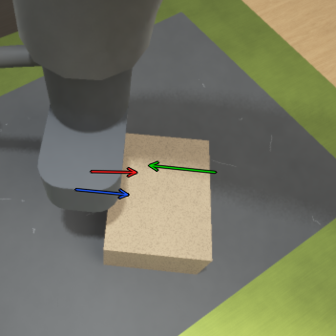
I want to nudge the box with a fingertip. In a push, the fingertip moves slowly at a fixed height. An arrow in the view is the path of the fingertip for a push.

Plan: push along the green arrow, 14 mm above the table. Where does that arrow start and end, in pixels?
From [215, 172] to [149, 165]

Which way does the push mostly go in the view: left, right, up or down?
left

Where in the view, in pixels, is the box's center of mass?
[156, 202]

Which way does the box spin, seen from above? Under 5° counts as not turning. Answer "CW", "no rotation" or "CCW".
CCW
